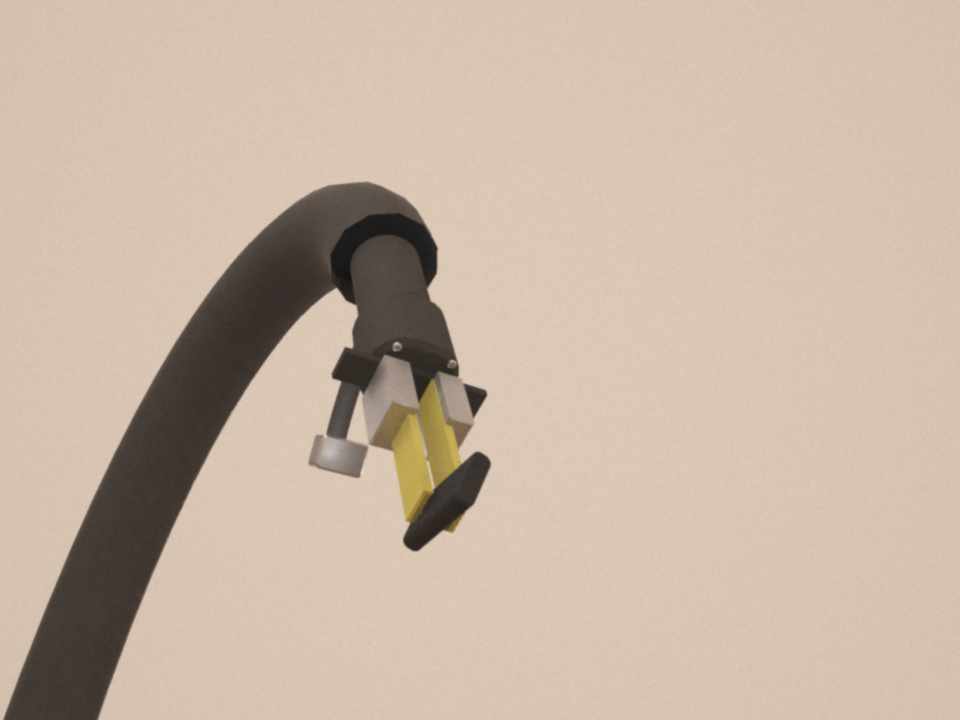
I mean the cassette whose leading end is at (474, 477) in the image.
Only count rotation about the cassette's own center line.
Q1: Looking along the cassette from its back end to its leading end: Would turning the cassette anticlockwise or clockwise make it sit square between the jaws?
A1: clockwise
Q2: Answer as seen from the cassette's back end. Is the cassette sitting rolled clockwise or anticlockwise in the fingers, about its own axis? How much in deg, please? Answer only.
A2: anticlockwise, 22°
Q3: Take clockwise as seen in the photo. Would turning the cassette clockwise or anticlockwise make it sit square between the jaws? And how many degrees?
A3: anticlockwise, 22°
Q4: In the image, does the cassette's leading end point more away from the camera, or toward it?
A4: toward
